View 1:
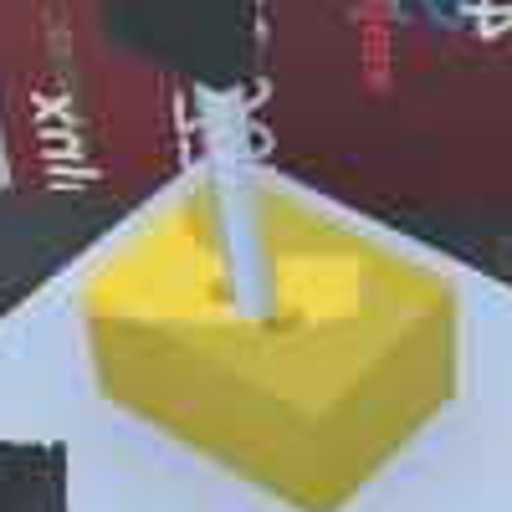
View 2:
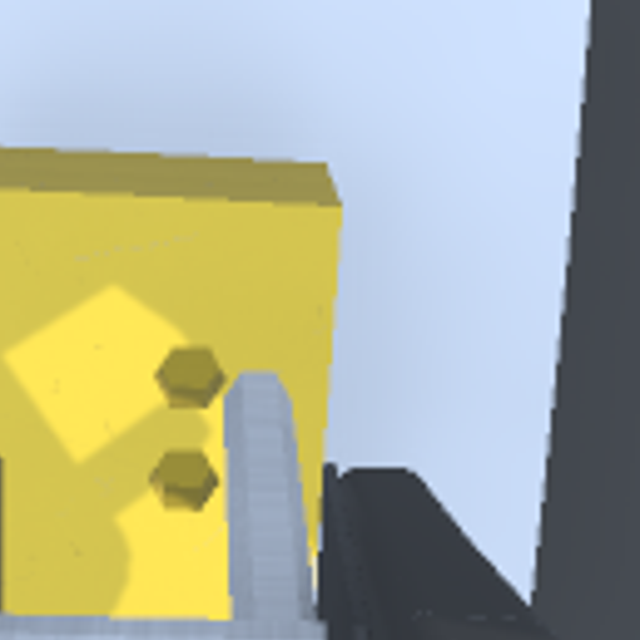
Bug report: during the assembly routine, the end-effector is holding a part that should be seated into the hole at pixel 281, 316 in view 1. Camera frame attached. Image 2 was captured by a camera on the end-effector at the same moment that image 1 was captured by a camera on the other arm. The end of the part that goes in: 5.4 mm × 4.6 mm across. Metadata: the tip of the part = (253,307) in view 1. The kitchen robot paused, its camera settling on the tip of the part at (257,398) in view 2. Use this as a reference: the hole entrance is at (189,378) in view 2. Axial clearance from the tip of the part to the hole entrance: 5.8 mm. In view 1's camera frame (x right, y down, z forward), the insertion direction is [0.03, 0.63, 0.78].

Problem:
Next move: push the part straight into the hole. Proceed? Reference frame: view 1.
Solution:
Not yet. Swing the part's back end 2.5° to the right and 2.6° toward the viewer, pivoting on its leading end. Shift the part 0.35 cm to the right and 0.39 cm away from the viewer. Then guide it straight in.
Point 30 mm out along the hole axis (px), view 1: (265,131)
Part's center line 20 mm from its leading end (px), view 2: (264,492)
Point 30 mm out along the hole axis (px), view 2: (192,492)
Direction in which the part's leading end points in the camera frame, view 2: [0.02, -0.40, 0.92]
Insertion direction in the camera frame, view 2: [0.02, -0.34, 0.94]
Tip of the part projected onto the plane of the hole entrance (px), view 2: (254,379)
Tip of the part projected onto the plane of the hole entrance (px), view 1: (256,340)
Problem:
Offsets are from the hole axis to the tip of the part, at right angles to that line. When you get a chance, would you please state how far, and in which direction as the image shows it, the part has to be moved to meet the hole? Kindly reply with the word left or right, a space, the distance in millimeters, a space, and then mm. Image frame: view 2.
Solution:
left 5.2 mm
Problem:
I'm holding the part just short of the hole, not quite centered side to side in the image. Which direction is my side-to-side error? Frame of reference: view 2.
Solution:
Rightward.
